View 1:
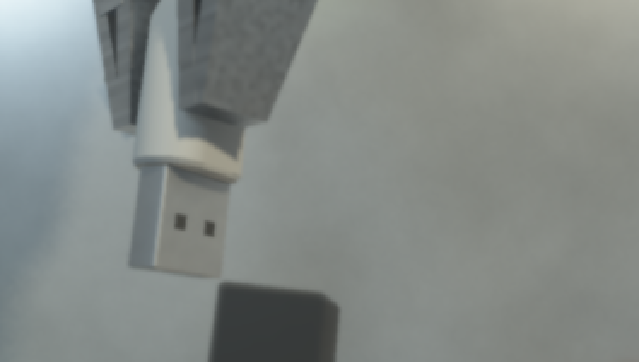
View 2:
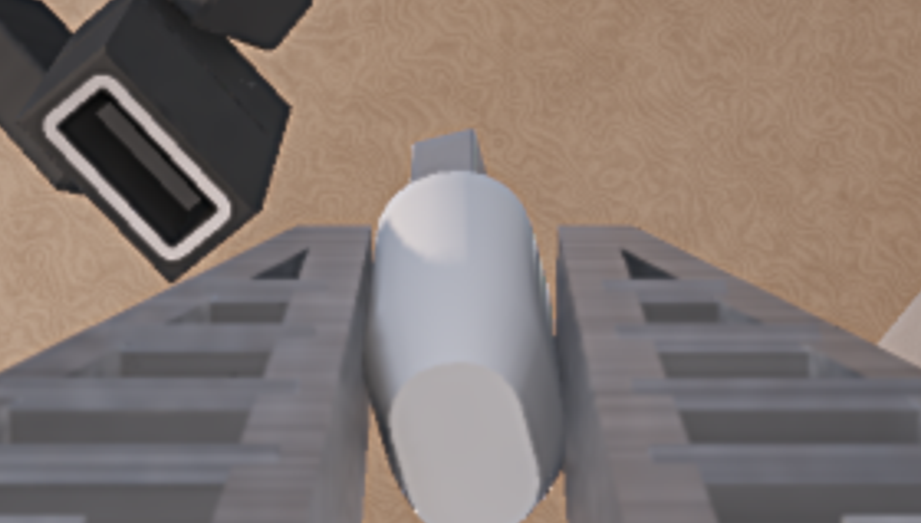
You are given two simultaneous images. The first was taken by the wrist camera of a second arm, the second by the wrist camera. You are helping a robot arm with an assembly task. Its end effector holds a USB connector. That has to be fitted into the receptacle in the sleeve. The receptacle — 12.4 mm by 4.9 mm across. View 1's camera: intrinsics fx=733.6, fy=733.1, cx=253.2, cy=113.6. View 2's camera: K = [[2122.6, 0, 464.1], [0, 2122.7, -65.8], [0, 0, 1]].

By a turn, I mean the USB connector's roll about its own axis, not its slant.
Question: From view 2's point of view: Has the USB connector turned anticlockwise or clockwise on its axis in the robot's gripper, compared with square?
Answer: Anticlockwise
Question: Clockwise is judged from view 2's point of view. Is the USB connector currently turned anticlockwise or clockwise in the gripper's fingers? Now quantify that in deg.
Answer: Anticlockwise, 15 deg
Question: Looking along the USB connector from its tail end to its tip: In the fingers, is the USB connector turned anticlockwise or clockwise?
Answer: Anticlockwise
